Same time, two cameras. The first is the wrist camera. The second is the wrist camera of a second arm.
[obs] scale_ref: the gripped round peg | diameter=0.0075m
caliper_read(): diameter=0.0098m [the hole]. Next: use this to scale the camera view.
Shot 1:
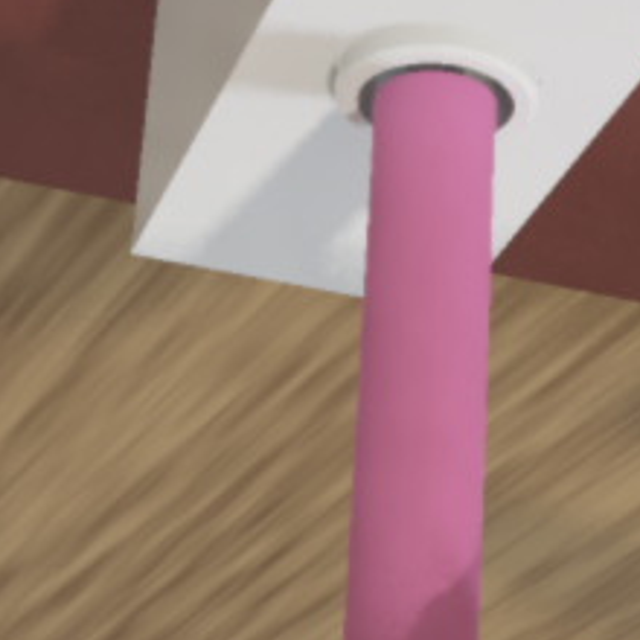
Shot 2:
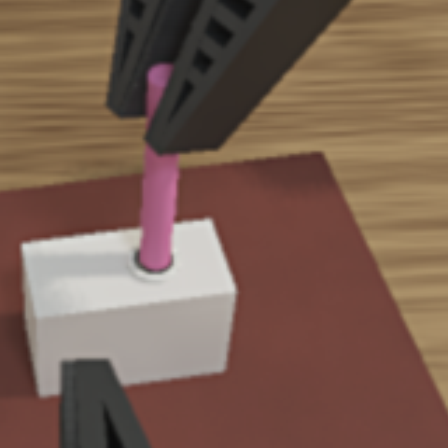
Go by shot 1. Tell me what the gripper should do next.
It's lined up and straight, so slide it straight in.
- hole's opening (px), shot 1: (436, 104)
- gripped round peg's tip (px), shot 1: (435, 102)
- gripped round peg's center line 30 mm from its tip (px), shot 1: (414, 559)
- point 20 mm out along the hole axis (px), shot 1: (422, 397)
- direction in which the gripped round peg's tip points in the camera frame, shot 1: [0.00, -0.88, 0.48]
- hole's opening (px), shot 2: (153, 259)
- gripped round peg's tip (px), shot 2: (155, 257)
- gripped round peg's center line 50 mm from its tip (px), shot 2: (165, 101)
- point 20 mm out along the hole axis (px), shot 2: (157, 201)
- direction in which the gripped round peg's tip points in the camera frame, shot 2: [0.04, 0.72, 0.70]
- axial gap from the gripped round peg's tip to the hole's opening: 0.2 mm
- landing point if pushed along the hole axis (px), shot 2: (155, 258)
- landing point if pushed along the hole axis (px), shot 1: (435, 100)
